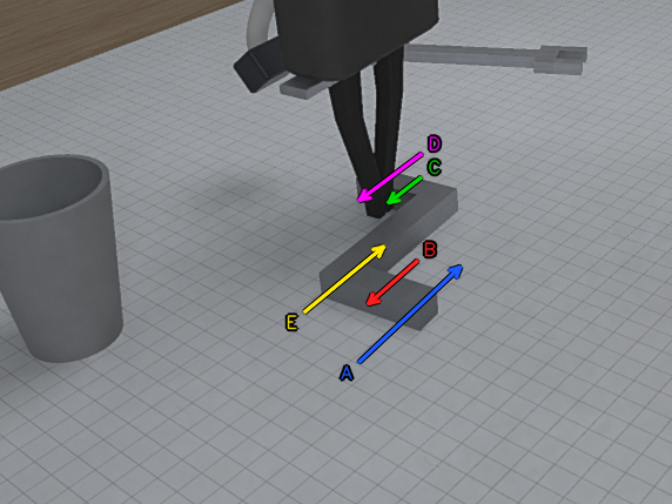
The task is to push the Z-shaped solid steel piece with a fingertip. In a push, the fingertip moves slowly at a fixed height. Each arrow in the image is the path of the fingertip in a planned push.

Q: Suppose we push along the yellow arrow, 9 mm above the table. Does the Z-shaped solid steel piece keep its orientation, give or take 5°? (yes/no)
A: yes
